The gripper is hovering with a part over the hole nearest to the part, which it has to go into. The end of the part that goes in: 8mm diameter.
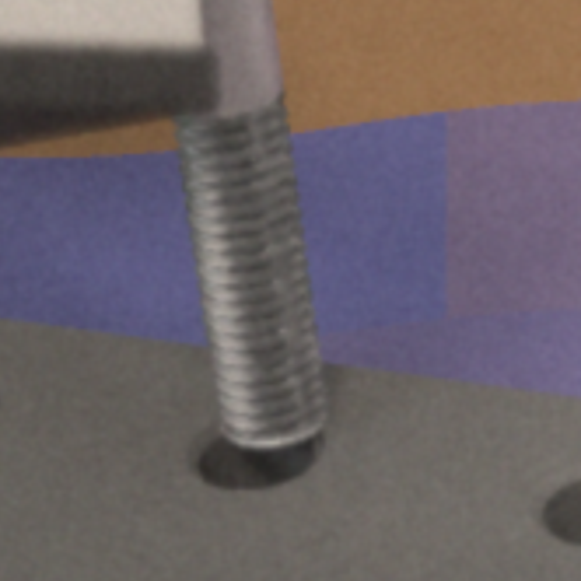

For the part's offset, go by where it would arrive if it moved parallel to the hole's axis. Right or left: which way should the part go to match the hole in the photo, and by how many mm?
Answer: Left, 1.6 mm
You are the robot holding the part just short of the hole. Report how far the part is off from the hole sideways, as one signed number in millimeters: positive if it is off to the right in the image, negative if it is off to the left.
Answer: +1.6 mm
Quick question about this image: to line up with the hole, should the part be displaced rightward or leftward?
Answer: It should be displaced leftward.
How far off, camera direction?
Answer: 2.4 mm too far from the camera.
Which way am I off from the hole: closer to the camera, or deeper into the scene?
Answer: Deeper into the scene.
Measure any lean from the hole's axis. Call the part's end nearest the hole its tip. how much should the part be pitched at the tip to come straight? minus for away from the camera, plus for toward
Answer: -4°
